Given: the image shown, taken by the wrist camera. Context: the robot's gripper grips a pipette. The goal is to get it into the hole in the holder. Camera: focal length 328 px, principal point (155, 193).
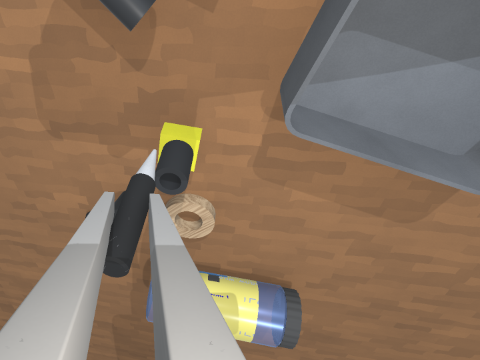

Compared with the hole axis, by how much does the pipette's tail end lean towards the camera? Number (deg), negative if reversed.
0
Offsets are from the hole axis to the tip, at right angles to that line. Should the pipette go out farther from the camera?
Yes
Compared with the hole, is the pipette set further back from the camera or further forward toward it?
Further forward
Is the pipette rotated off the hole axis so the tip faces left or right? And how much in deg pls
0 degrees
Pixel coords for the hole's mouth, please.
(170, 181)
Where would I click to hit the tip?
(154, 150)
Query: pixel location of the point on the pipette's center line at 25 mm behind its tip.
(144, 179)
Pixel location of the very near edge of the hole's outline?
(173, 173)
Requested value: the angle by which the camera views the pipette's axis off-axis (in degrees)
37
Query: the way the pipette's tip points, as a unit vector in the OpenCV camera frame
[0.20, -0.66, 0.72]
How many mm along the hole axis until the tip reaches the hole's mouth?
2 mm
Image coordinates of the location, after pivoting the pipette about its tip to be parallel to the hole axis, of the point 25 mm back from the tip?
(144, 179)
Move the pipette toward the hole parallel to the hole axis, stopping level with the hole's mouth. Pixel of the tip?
(155, 148)
